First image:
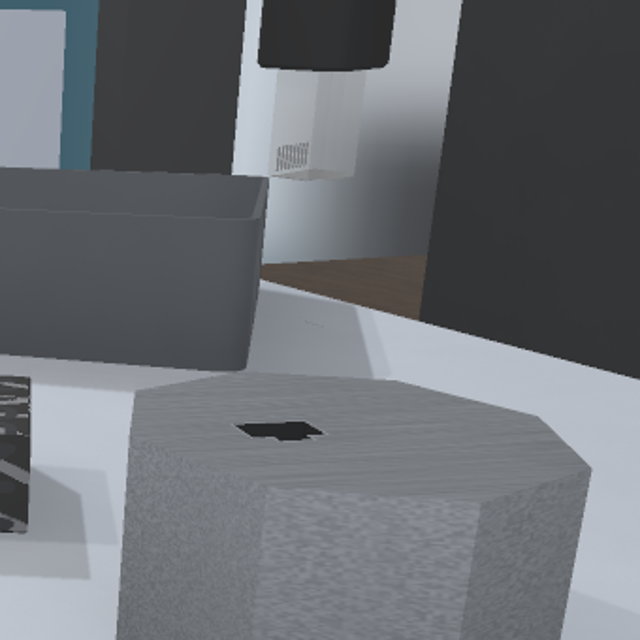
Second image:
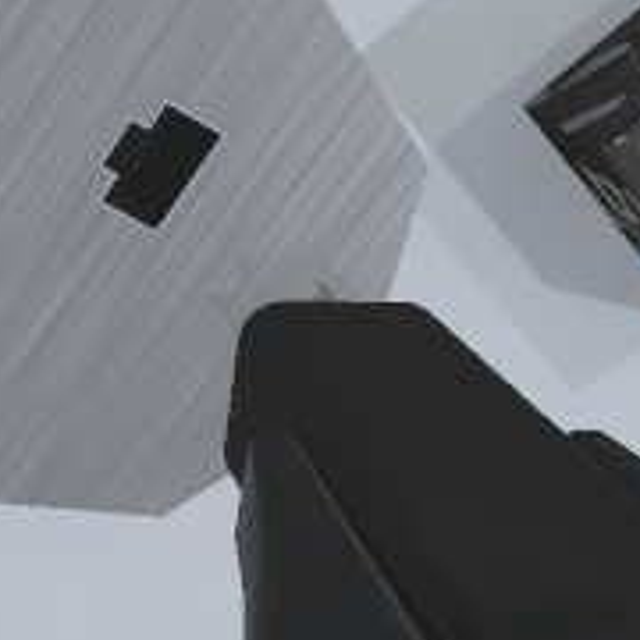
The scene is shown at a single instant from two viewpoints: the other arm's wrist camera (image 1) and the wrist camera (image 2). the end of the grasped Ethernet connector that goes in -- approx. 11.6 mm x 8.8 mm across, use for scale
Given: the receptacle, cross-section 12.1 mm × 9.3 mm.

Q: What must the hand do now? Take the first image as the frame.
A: Swing the grasped Ethernet connector's rear end 4 deg further from the camera, pivoting on its tip. Turn it 29 deg clockwise, as seen from its rear end. Shift the grasped Ethernet connector 0.7 mm to the left. Then guide it straight in.
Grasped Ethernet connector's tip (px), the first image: (310, 174)
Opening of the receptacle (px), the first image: (279, 429)
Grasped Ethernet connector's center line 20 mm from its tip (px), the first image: (325, 30)
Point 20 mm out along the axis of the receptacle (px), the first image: (292, 302)
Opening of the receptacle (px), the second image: (161, 168)
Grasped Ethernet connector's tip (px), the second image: (270, 321)
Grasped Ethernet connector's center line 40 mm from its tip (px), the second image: (465, 565)
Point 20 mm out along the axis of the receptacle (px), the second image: (212, 233)
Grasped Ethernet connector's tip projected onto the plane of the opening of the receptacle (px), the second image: (157, 174)
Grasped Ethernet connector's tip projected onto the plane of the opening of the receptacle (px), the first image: (283, 429)
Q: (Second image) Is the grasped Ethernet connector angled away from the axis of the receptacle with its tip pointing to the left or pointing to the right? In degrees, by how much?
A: Right, 2 deg
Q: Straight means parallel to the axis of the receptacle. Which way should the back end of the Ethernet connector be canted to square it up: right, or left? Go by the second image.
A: It should be canted right.
